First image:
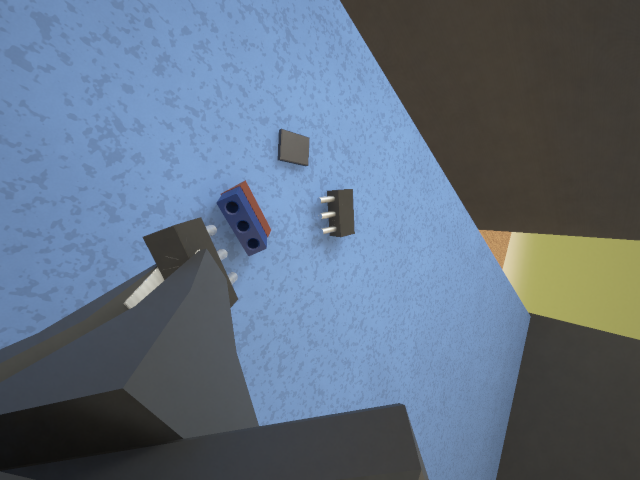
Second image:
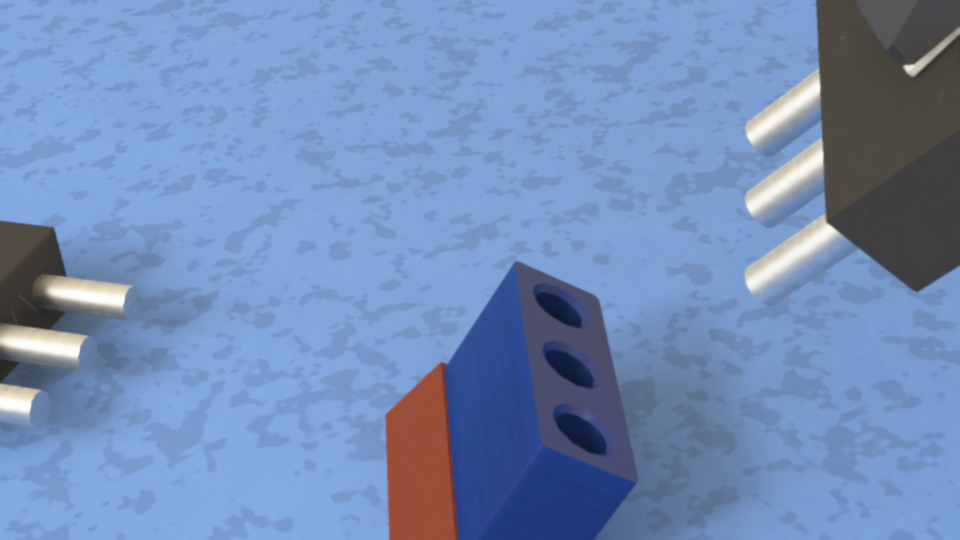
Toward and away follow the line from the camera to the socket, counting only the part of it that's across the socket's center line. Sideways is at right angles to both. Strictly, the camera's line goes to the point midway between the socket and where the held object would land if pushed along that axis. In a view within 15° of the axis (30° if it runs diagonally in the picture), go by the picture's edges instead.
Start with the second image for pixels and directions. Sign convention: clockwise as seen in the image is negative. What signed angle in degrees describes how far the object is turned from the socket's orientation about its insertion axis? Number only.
-2

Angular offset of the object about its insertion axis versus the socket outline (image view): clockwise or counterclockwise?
clockwise

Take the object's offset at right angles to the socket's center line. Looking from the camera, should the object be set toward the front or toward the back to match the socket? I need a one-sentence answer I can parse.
It should be set toward the front.

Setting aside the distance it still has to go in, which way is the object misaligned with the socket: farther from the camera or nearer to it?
Farther

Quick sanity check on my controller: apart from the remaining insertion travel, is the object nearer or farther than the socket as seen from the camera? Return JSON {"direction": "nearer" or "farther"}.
{"direction": "farther"}

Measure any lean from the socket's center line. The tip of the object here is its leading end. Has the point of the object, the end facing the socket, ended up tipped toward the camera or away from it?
Away from it

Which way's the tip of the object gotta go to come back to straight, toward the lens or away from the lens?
Toward

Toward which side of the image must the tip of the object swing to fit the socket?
Right

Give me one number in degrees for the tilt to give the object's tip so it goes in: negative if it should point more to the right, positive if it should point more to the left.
-16°

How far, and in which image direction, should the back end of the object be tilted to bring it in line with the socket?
16° to the left

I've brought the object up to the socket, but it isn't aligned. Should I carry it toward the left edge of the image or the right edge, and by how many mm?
The left edge, 6.9 mm
